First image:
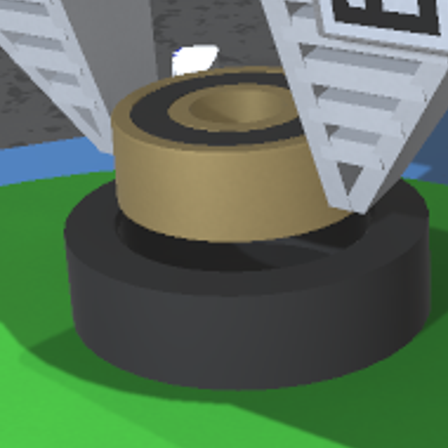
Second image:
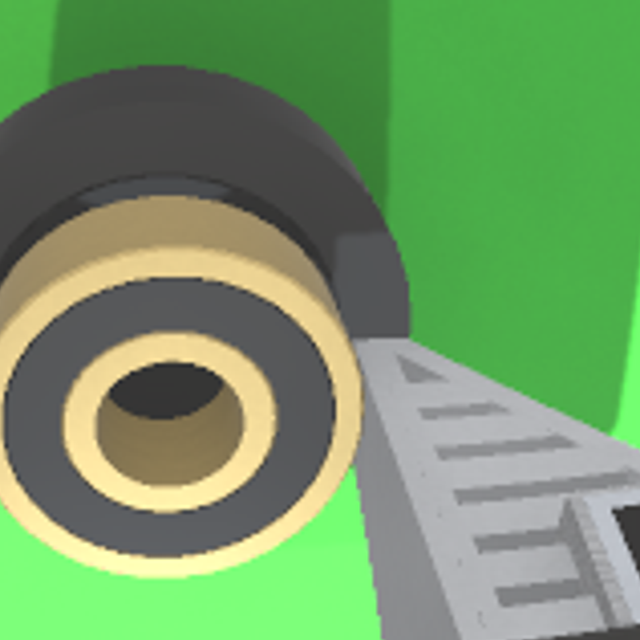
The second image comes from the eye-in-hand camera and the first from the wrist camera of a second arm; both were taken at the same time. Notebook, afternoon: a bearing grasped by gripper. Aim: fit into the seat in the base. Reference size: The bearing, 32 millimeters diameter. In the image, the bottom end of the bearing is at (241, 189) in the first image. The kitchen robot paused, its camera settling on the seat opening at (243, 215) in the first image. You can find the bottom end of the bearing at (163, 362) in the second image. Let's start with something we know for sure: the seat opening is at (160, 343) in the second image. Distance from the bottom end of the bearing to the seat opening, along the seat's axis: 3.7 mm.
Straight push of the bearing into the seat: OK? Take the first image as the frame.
Yes. It's lined up and straight, so push it straight in.

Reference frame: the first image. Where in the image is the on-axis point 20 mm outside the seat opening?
(233, 68)

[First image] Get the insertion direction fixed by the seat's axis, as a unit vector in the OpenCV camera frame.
[0.10, 0.94, 0.33]

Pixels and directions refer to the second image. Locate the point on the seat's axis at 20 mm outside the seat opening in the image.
(170, 458)

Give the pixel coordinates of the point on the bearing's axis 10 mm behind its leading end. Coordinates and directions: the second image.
(169, 418)

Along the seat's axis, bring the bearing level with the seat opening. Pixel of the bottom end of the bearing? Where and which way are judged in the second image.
(161, 343)

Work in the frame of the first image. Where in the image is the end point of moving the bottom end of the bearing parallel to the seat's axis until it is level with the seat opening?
(243, 215)
